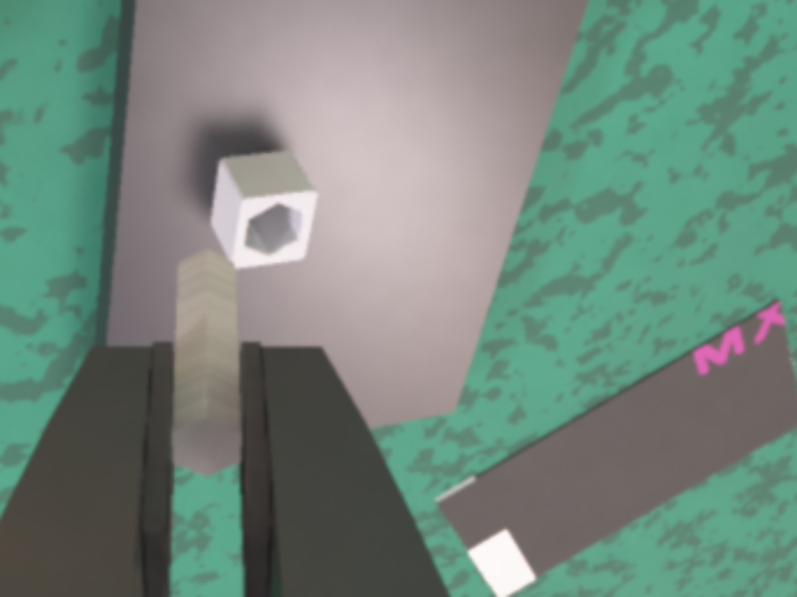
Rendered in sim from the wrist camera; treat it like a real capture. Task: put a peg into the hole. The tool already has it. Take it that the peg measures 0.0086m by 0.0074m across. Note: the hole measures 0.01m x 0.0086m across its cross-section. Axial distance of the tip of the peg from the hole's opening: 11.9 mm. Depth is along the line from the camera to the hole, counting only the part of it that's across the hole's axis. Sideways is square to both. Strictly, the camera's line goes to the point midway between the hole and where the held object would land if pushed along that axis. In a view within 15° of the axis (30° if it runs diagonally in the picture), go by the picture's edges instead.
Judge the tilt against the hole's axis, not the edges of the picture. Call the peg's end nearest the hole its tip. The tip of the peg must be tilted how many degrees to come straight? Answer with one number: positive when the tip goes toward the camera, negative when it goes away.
+15°
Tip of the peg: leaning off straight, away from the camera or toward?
Away
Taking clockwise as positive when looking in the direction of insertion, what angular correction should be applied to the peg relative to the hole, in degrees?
5°
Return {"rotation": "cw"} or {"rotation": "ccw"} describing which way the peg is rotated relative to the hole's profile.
{"rotation": "ccw"}
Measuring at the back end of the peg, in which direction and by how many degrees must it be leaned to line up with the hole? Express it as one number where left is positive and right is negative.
-14°
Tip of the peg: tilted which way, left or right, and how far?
14° to the right
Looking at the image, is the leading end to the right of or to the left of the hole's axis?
Left
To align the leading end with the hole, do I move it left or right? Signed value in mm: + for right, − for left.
+11
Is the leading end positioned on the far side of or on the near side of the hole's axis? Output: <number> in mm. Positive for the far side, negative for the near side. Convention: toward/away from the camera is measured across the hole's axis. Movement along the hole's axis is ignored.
-11
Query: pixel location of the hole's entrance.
(274, 230)
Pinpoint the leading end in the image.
(206, 275)
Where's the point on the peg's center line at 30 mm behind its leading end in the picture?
(206, 438)
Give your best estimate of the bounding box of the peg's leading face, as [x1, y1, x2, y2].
[178, 250, 235, 300]
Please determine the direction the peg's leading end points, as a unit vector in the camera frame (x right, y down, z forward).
[0.00, -0.46, 0.89]
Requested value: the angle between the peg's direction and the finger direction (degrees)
0°
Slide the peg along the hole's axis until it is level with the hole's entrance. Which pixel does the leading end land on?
(180, 218)
